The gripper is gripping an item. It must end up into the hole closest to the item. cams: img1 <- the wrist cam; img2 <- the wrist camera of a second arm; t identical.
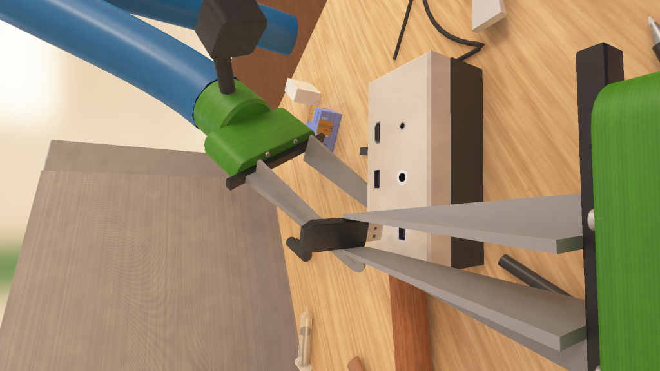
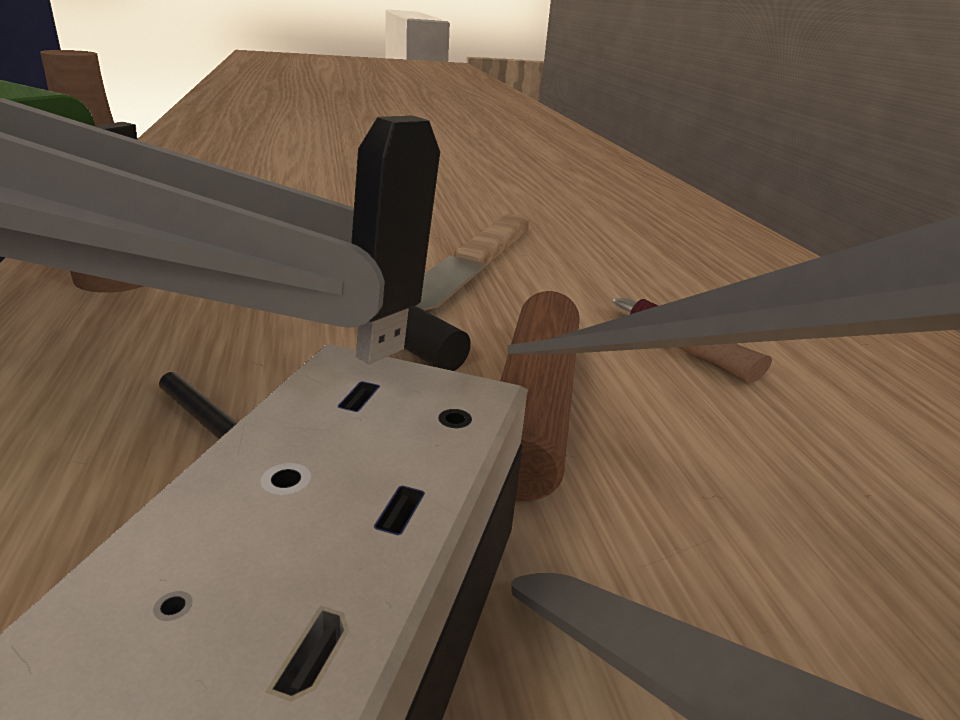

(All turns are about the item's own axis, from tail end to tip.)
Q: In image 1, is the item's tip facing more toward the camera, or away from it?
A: away
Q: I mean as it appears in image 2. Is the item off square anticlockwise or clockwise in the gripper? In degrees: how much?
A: 18.8° clockwise
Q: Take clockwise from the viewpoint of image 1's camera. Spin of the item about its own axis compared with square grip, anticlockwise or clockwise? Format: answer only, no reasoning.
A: clockwise
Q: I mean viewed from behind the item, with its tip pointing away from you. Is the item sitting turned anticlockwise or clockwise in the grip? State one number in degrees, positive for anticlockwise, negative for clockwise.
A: -18.8
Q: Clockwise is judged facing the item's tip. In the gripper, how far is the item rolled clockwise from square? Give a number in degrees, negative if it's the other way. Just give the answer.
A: -18.8
